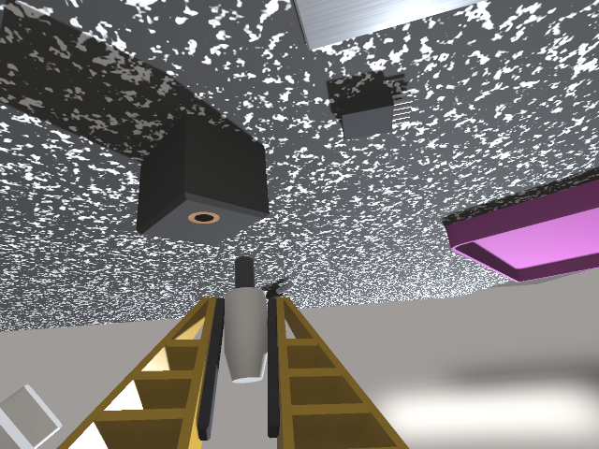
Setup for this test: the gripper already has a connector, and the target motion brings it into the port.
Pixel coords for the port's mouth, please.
(204, 217)
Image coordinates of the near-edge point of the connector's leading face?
(244, 255)
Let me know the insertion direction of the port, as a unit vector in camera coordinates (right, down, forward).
[-0.10, -0.93, 0.36]
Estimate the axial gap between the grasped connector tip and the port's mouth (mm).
17.3 mm
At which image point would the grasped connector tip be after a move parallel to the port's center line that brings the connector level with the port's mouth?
(241, 204)
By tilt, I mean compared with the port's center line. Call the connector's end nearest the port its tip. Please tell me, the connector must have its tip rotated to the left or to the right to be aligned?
To the left.
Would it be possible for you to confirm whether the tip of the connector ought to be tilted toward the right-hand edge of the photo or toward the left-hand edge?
It ought to be tilted toward the left-hand edge.
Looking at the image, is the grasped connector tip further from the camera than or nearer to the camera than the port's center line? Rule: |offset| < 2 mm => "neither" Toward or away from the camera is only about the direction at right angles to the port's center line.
nearer
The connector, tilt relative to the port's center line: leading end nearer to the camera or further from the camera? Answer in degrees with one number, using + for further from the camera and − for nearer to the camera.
11
